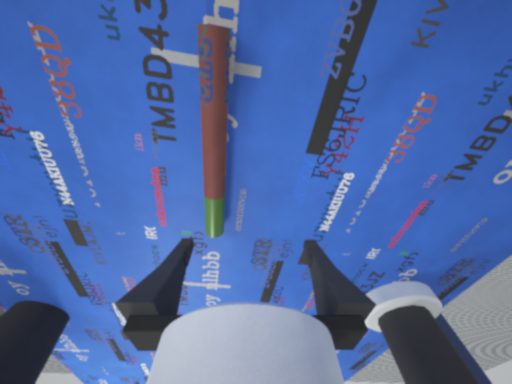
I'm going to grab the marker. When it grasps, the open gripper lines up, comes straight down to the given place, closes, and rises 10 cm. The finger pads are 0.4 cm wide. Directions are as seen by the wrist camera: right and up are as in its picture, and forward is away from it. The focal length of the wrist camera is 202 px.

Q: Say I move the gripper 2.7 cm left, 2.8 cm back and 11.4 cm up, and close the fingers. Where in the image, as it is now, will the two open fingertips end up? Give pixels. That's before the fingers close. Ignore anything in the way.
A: [117, 12] and [261, 18]

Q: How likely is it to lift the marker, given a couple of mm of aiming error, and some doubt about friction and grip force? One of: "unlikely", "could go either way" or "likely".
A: unlikely
